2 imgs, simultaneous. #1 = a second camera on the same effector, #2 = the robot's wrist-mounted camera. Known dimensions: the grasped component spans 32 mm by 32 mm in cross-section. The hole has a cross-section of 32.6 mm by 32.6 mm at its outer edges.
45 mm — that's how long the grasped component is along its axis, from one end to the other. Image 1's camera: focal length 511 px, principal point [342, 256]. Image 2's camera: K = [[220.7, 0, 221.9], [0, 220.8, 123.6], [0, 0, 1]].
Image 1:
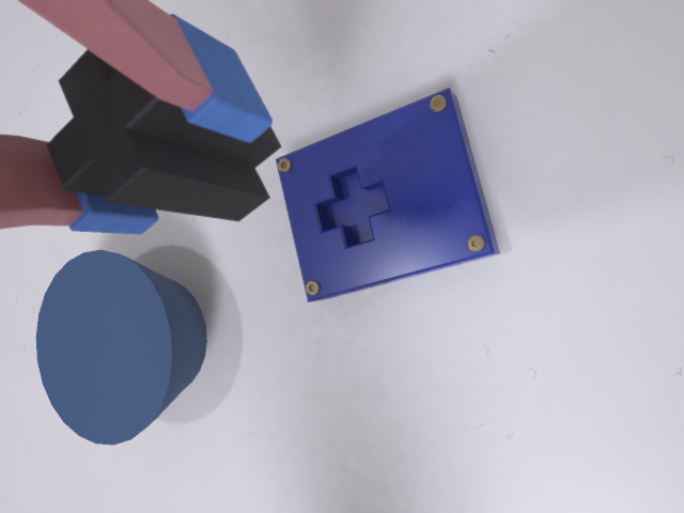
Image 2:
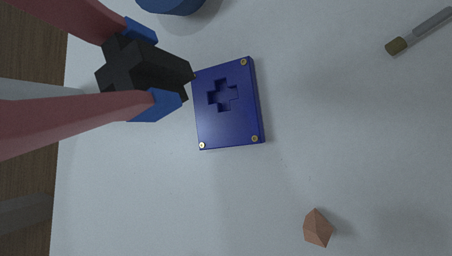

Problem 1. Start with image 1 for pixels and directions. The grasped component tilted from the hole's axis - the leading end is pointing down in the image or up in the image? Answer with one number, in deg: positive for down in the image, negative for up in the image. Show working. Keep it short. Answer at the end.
Leading end at [232, 163]
30 mm back along its center line: [152, 138]
If it were straight, that would be at [151, 140]
The difference has a component of 2.2 px up in the image
At about 4.34 px/mm, that's 2.2 / 4.34 = 0.5 mm
Its back end leans asin(0.5 / 30) = 1° that way, so its leading end points down in the image
Final answer: 1

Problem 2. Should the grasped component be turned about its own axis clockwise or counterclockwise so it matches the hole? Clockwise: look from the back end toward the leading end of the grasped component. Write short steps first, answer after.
Across its leading end, its midline runs from [195, 193] to [272, 130]
Matched to the hole, that would run from [191, 180] to [277, 144]
So it's rolled about 16° counterclockwise
Final answer: clockwise

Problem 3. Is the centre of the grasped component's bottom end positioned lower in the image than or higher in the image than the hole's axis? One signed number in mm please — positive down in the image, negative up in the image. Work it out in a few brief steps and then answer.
Leading end at [232, 163], hole at [350, 206]
Gap along the axis ≈ 83.3 mm
Pushed straight in, it lands at [352, 196]
Its miss has a component of 9.9 px up in the image
Scale that way ≈ 2.32 px/mm
Offset = 9.9 / 2.32 = 4.3 mm
Final answer: -4.3
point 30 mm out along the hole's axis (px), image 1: [317, 198]
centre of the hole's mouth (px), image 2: [221, 94]
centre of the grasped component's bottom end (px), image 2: [173, 82]
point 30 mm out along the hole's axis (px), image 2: [207, 90]
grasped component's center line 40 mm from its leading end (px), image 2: [124, 69]
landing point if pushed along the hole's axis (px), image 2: [225, 96]
